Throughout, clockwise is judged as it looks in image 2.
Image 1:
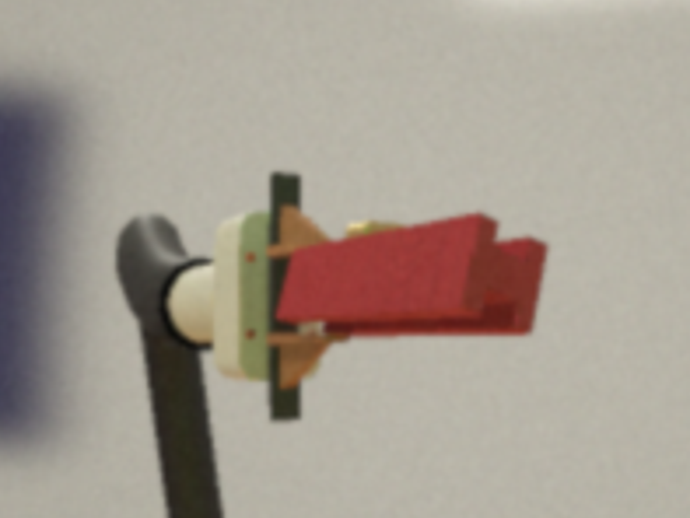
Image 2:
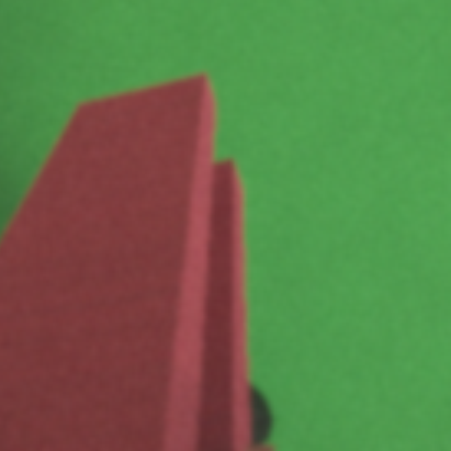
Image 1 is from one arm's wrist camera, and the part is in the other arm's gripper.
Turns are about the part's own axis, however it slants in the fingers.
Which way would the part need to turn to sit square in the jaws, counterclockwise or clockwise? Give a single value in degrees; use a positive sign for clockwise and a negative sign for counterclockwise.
15
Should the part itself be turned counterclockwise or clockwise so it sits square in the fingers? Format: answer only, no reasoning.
clockwise
